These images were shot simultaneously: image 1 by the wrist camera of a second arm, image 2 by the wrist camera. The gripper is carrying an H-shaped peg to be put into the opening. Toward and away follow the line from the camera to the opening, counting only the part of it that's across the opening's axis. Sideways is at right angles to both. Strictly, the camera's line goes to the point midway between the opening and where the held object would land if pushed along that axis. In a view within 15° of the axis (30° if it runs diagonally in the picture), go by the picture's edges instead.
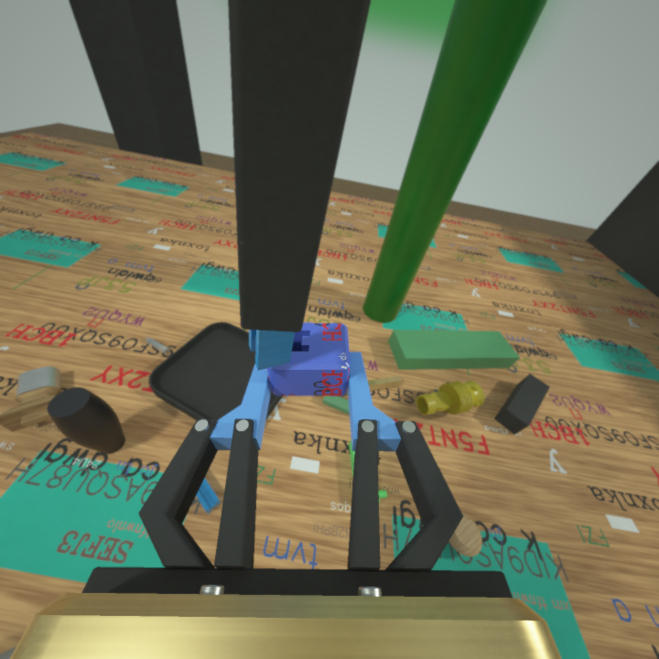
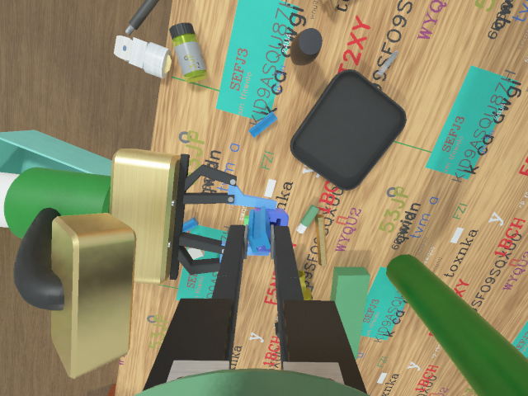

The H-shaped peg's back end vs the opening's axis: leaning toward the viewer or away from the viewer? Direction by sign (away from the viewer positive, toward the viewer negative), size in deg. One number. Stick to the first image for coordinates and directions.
-6
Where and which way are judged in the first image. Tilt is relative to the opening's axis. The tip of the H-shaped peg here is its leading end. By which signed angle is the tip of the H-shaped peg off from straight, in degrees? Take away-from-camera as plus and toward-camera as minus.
+6°
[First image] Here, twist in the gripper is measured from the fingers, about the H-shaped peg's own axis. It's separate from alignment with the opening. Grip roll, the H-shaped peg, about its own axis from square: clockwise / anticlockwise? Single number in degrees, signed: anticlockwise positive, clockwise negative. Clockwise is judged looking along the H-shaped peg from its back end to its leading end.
19
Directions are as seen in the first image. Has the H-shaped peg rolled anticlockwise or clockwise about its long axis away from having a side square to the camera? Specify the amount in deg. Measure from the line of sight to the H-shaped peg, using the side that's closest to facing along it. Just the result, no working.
Anticlockwise, 21°
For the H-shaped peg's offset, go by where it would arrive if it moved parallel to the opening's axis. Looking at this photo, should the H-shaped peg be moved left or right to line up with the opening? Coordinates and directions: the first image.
It should be moved right.
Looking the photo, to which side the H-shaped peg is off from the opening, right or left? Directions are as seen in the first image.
Left
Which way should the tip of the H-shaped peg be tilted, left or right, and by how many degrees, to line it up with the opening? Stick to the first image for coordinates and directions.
Right, 10 degrees
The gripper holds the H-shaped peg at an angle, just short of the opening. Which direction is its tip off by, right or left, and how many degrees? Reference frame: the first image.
Left, 10 degrees
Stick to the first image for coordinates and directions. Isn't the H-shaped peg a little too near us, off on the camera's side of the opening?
Yes
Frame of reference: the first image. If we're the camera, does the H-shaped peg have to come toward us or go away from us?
away from us
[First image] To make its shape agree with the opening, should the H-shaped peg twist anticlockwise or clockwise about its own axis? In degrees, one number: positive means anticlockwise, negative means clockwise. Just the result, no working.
-26
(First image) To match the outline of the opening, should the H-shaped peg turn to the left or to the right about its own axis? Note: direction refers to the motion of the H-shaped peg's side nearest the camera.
Left
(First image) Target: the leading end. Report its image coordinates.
[269, 353]
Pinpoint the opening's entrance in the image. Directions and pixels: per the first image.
[295, 340]
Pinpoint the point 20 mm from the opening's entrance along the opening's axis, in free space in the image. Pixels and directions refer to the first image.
[291, 305]
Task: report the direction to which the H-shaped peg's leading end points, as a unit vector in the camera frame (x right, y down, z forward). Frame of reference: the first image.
[-0.20, 0.67, 0.72]
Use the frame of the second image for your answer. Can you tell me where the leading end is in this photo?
[259, 214]
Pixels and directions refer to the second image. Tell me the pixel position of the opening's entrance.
[272, 225]
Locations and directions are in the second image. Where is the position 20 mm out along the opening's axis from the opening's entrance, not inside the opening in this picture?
[275, 232]
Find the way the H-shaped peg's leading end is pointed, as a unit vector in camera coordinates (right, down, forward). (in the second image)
[-0.01, -0.35, 0.94]
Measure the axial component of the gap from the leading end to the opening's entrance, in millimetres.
4.9 mm
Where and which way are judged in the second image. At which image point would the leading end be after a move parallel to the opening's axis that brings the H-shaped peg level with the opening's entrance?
[259, 213]
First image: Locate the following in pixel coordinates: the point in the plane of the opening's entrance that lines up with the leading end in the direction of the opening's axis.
[270, 361]
